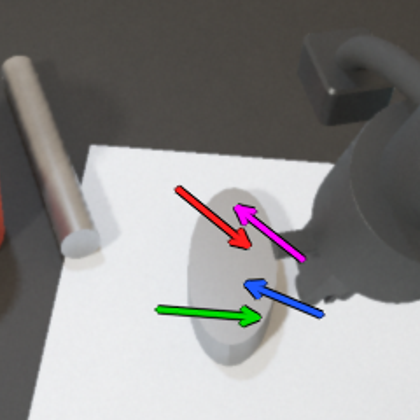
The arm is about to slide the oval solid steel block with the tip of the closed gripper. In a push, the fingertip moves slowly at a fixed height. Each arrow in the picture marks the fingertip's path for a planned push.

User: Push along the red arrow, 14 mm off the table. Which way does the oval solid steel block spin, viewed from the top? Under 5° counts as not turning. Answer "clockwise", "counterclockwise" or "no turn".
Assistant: clockwise
